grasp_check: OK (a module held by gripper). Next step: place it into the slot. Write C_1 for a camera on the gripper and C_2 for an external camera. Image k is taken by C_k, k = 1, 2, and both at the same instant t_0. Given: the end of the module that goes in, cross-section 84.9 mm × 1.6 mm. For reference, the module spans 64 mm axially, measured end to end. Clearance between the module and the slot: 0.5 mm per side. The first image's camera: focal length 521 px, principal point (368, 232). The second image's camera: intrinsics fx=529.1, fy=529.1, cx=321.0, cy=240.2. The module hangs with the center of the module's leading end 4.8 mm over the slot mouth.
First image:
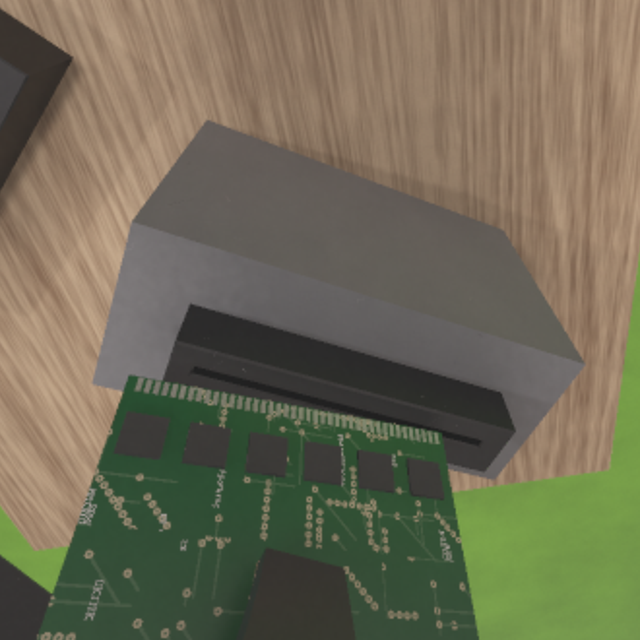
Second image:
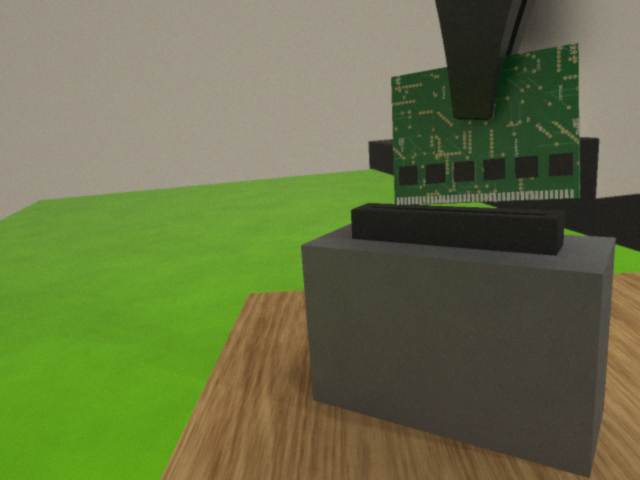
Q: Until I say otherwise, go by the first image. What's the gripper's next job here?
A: Swing the module's rear end 10.8° nearer to the camera, pivoting on its leading end. Shift the module 13 mm to the right and 6 mm further from the camera. Then guide it straight in.
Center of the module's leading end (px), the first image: (298, 407)
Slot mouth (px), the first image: (346, 410)
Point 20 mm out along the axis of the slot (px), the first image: (348, 473)
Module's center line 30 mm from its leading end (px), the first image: (292, 530)
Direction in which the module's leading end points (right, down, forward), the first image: [-0.06, -0.63, 0.77]
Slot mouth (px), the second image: (450, 210)
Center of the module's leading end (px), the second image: (478, 202)
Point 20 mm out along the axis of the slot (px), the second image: (449, 169)
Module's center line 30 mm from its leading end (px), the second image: (477, 137)
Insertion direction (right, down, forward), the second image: [0.07, 0.97, 0.24]
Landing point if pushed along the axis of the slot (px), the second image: (478, 212)
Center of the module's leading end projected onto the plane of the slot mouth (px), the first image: (299, 393)

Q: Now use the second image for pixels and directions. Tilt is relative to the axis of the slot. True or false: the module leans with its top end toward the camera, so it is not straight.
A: False
